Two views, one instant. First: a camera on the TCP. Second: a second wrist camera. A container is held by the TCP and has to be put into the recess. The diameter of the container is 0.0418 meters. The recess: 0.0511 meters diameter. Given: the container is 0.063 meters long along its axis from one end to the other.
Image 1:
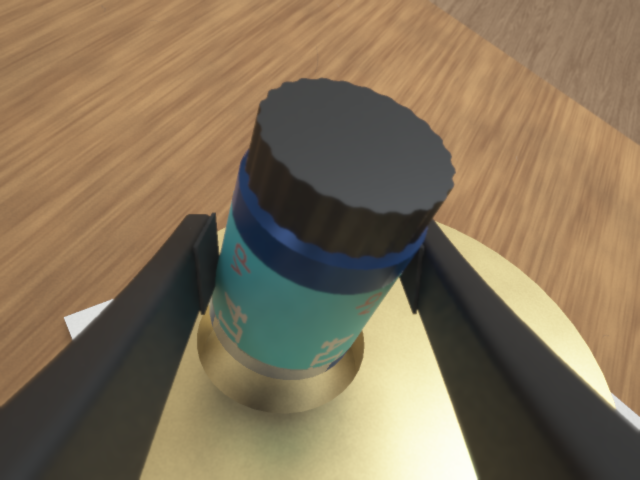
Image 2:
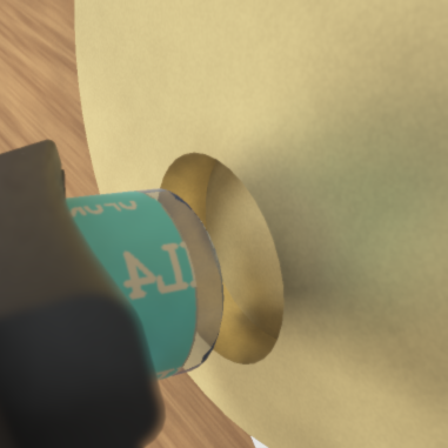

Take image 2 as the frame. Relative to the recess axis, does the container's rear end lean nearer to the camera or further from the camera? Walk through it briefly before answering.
If it were straight, the container would be seen about 66° from end-on
It's seen about 57° from end-on
Its rear end leans 66 - 57 = 9° nearer to the camera, so its leading end points further from the camera
So: nearer
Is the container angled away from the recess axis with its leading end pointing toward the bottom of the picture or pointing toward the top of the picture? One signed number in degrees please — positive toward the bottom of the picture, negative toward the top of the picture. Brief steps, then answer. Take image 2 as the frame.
Leading end at x=169, y=280
10 mm back along its center line: x=131, y=287
If it were straight, that would be at x=129, y=292
The difference has a component of 5.0 px toward the top of the picture
At about 4.51 px/mm, that's 5.0 / 4.51 = 1.1 mm
Its rear end leans asin(1.1 / 10) = 6° that way, so its leading end points toward the bottom of the picture
So: 6
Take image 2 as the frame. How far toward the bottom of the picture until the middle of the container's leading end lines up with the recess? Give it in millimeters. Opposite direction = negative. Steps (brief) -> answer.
Leading end at x=169, y=280, recess at x=210, y=260
Gap along the axis ≈ 11.9 mm
Pushed straight in, it lands at x=214, y=265
Its miss has a component of 5.6 px toward the bottom of the picture
Scale that way ≈ 4.27 px/mm
Offset = 5.6 / 4.27 = 1.3 mm
So: -1.3
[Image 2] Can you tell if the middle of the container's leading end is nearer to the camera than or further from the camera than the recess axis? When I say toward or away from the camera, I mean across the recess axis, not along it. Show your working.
Image 2: leading end at x=169, y=280, recess at x=210, y=260
Image 1: leading end at x=282, y=313, recess at x=282, y=334
Let g be the gap along the axis, d the offset away from image 2's camera, and s the offset downward in image 2
s ≈ 1.3 mm
In image 2 it looks 9.9 mm out along the axis: 0.88 g + 0.48 d = 9.9
In image 1 it looks -0.6 mm across the axis (right is positive): -0.47 d - 0.88 s = -0.6
Solving: g = 11.9 mm, d = -1.2 mm
So: nearer
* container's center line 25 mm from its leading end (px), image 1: x=306, y=260
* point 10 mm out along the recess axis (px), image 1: x=285, y=313
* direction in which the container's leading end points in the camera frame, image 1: [-0.29, 0.64, 0.71]
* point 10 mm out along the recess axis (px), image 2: x=172, y=272
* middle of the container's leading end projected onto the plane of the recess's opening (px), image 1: x=279, y=338
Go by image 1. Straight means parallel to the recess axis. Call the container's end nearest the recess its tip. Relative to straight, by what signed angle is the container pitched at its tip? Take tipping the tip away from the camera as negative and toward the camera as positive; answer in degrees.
-5°
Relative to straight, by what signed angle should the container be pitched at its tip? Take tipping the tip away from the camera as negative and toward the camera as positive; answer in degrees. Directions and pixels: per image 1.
+5°
